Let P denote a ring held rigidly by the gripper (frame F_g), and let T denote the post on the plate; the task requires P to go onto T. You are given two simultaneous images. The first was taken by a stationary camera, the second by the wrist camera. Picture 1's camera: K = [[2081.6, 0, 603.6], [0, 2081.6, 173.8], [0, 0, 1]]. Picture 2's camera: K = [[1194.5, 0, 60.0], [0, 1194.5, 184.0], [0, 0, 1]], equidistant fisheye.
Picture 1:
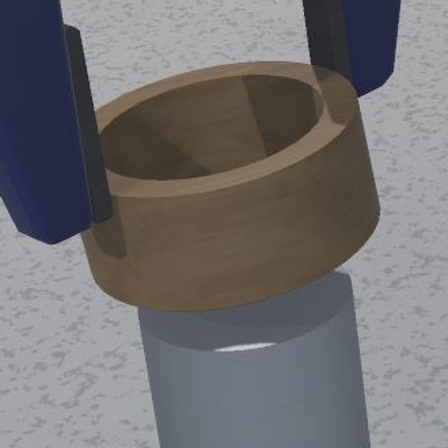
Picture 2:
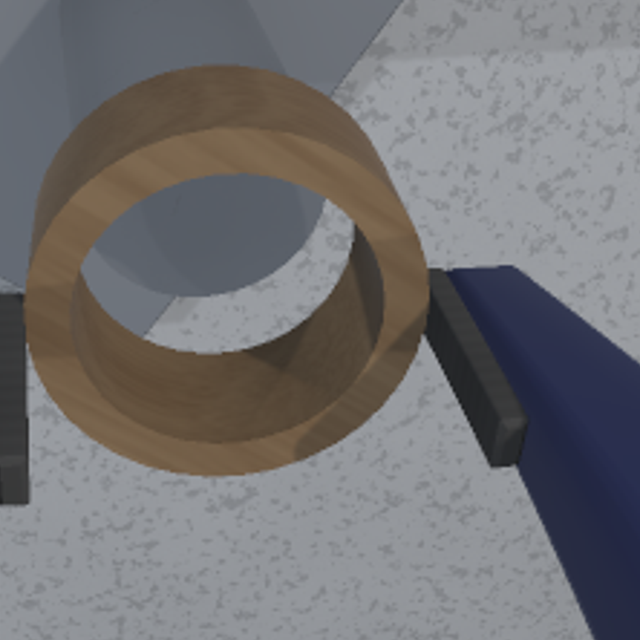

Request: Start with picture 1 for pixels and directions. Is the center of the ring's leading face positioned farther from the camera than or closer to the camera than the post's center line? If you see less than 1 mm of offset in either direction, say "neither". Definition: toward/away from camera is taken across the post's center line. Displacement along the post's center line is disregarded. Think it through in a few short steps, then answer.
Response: Picture 1: leading end at (236, 236), post at (245, 296)
Picture 2: leading end at (215, 235), post at (204, 191)
Let g be the gap along the axis, d the offset away from picture 1's camera, and s the offset to the right in picture 1
s ≈ 0.0 mm
In picture 1 it looks 6.9 mm out along the axis: 0.88 g + 0.48 d = 6.9
In picture 2 it looks -0.2 mm across the axis (right is positive): 0.81 d + 0.58 s = -0.2
Solving: g = 8.0 mm, d = -0.2 mm
=> neither
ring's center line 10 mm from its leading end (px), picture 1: (217, 158)
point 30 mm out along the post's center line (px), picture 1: (211, 57)
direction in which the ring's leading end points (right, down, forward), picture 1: [0.13, 0.88, 0.46]
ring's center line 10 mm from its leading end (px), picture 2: (224, 291)
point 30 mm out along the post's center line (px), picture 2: (259, 380)
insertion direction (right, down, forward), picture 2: [-0.04, -0.47, 0.88]
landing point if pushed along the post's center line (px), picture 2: (203, 193)
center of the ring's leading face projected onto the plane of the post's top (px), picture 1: (245, 297)
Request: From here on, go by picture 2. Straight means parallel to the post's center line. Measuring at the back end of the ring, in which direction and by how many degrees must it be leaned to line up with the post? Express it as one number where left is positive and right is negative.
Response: -3°
